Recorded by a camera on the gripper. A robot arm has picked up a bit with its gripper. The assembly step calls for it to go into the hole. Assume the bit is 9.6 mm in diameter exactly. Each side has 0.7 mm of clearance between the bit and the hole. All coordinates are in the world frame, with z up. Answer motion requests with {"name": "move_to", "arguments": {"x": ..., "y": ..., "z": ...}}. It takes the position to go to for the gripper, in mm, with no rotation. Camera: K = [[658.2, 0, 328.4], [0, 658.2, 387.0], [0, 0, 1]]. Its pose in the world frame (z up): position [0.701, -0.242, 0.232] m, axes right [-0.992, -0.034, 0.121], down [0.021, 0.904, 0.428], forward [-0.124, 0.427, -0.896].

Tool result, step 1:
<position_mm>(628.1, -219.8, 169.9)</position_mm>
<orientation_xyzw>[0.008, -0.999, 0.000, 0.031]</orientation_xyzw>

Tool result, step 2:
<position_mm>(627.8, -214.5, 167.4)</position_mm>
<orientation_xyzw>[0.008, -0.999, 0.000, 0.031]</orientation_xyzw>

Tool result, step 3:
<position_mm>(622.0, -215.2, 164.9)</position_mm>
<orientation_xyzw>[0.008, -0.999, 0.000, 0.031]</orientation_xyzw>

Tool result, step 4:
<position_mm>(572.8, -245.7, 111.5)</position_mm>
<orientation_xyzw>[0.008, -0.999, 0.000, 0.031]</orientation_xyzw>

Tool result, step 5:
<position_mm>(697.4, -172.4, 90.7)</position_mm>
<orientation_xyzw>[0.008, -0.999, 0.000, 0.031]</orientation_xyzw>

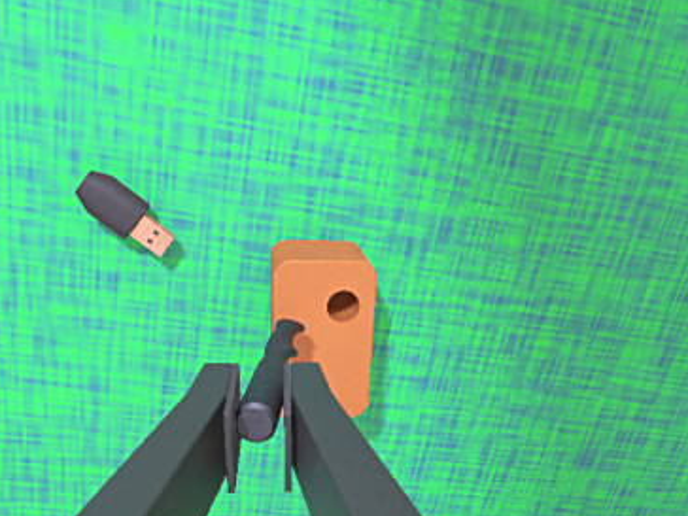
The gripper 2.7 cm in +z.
{"name": "move_to", "arguments": {"x": 697.4, "y": -172.4, "z": 117.7}}
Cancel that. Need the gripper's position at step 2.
(627.8, -214.5, 167.4)
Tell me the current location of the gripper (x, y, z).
(697.4, -172.4, 90.7)
